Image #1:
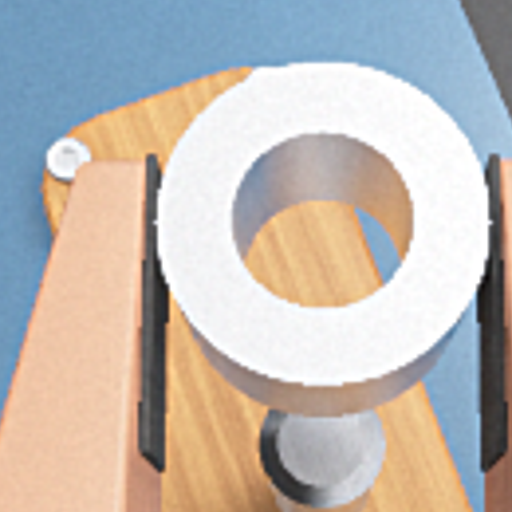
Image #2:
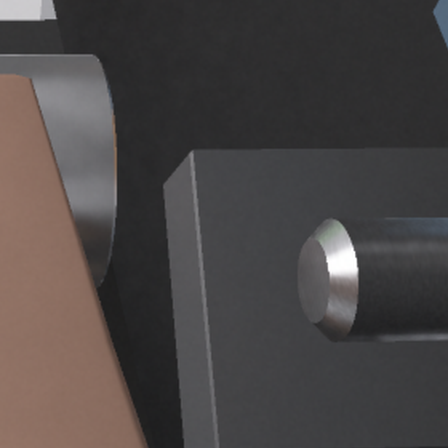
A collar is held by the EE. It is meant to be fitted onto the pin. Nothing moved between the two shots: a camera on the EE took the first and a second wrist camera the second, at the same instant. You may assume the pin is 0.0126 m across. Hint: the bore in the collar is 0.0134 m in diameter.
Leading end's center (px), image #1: (322, 276)
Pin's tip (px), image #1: (321, 442)
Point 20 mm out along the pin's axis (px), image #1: (321, 415)
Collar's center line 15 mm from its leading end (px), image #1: (322, 231)
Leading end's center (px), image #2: (93, 172)
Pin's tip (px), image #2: (313, 280)
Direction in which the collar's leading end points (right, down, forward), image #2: [1.00, -0.01, 0.06]
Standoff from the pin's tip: 22.0 mm
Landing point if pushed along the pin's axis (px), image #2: (301, 170)
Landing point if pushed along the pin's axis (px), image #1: (322, 325)
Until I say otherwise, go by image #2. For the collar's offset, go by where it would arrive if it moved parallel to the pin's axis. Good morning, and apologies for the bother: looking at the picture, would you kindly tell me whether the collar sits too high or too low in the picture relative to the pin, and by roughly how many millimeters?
Too high, by 11.4 mm
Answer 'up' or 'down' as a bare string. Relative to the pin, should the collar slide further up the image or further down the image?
down
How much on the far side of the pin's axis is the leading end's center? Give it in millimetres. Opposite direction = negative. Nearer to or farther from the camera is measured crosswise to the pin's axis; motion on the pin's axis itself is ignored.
2.5
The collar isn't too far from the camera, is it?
Yes, it is.
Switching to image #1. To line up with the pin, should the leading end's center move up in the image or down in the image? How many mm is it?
Down, 11.6 mm
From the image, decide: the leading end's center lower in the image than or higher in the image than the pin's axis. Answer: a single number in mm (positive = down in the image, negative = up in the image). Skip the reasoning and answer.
-11.6
